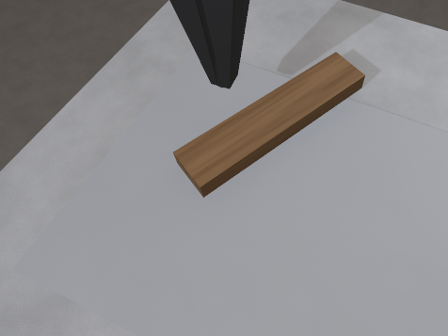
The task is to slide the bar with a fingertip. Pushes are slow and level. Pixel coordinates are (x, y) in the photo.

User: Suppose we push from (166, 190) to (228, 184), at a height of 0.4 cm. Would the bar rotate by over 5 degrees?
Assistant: Yes
